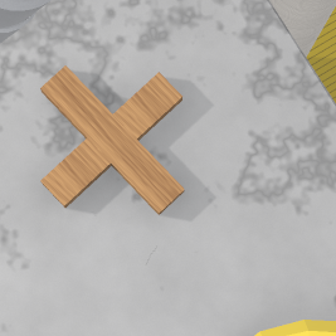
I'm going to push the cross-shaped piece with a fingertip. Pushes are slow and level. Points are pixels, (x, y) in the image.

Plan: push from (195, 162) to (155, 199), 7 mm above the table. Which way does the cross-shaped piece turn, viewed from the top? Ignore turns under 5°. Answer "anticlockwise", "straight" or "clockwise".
clockwise
